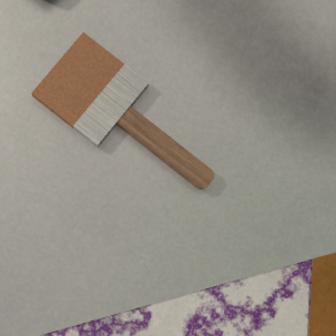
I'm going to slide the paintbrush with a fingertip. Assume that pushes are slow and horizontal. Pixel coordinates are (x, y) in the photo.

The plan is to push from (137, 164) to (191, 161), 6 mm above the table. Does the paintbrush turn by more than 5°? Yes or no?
Yes
